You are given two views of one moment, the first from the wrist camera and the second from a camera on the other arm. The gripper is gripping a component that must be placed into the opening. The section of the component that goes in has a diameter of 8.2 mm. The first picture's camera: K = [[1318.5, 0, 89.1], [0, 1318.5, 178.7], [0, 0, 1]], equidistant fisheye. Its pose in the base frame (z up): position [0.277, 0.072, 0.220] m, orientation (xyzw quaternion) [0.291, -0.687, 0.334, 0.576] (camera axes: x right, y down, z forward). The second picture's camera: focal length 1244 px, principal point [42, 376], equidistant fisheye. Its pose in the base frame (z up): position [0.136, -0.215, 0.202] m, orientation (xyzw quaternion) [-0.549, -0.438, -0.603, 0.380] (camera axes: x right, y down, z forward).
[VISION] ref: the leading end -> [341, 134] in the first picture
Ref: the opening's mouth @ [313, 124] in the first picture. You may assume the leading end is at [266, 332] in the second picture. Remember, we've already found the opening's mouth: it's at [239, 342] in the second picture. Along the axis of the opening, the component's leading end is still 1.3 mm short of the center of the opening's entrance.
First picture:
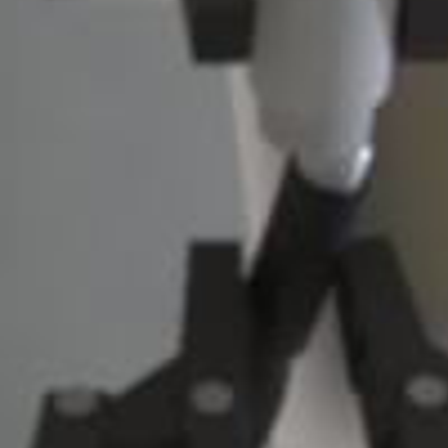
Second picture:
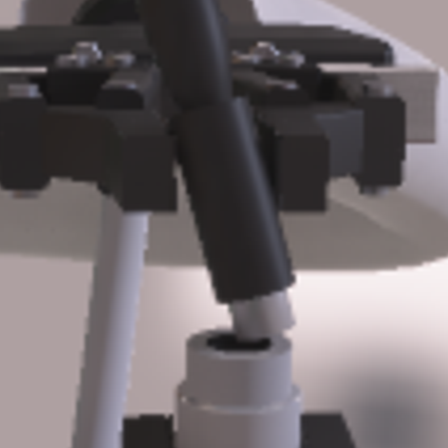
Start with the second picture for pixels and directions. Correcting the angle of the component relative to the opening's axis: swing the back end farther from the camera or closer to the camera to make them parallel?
closer

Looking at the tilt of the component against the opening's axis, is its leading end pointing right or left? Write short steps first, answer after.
Leading end at [266, 332]
30 mm back along its center line: [207, 111]
If it were straight, that would be at [270, 105]
The difference has a component of 63.2 px left
At about 7.81 px/mm, that's 63.2 / 7.81 = 8.1 mm
Its back end leans asin(8.1 / 30) = 16° that way, so its leading end points right
Answer: right

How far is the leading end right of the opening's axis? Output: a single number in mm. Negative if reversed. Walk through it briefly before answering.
Leading end at [266, 332], opening at [239, 342]
Gap along the axis ≈ 1.3 mm
Pushed straight in, it lands at [266, 341]
Its miss has a component of 26.3 px right
Scale that way ≈ 7.54 px/mm
Offset = 26.3 / 7.54 = 3.5 mm
Answer: 3.5
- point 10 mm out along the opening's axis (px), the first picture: [307, 188]
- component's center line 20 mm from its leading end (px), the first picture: [294, 268]
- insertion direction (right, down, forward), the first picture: [-0.03, -0.79, -0.61]
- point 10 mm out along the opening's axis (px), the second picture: [241, 269]
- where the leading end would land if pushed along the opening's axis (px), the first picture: [342, 126]

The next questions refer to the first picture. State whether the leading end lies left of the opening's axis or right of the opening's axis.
right

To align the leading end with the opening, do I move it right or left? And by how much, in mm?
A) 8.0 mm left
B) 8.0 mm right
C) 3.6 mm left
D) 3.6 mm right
C
